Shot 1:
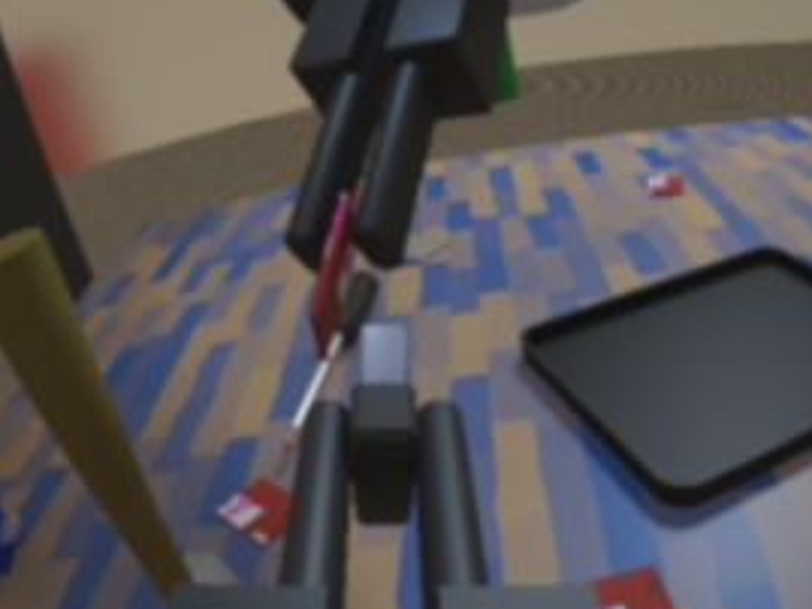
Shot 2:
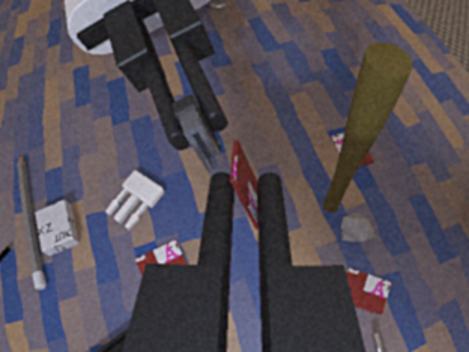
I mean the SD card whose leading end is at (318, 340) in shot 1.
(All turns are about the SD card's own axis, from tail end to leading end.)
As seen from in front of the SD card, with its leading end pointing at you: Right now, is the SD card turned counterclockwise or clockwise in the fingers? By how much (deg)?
Clockwise, 23°
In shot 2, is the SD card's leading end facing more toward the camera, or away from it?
Away
